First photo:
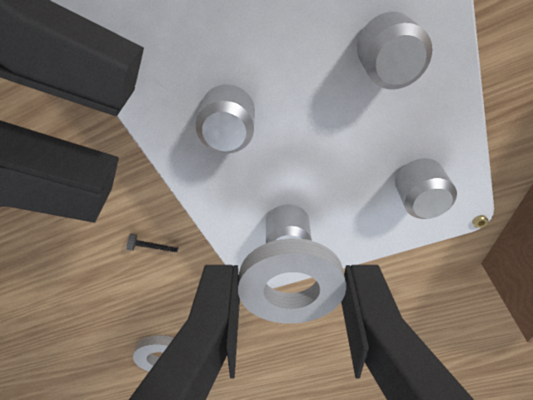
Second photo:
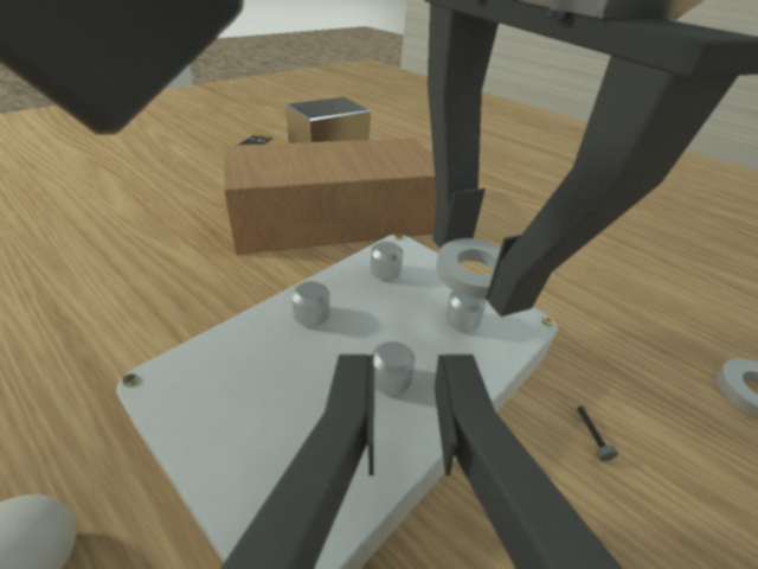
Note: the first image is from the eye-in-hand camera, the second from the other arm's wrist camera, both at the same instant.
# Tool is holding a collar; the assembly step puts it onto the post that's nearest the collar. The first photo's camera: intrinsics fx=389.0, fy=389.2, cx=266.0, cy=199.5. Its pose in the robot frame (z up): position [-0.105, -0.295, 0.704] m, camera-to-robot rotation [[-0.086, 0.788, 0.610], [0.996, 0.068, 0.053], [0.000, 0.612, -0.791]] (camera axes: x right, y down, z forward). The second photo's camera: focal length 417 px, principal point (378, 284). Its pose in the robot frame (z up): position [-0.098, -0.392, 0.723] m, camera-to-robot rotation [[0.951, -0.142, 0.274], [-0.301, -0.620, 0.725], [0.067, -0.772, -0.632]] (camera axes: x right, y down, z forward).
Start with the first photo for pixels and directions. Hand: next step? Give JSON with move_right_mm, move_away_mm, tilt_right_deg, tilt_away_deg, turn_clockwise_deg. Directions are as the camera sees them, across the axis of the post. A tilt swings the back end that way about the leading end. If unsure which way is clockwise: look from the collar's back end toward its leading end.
{"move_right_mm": 0.0, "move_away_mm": 0.0, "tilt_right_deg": 0, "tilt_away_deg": 0, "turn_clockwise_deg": 0}
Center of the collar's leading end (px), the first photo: (290, 275)
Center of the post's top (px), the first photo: (289, 247)
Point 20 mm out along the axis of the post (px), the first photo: (292, 297)
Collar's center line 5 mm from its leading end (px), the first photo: (291, 288)
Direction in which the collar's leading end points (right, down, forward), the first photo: [0.00, -0.61, 0.79]
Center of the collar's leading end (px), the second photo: (474, 273)
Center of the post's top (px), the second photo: (468, 296)
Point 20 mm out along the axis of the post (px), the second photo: (479, 256)
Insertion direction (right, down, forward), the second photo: [-0.07, 0.77, 0.63]
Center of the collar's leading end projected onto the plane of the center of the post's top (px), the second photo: (468, 296)
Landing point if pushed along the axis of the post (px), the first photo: (289, 247)
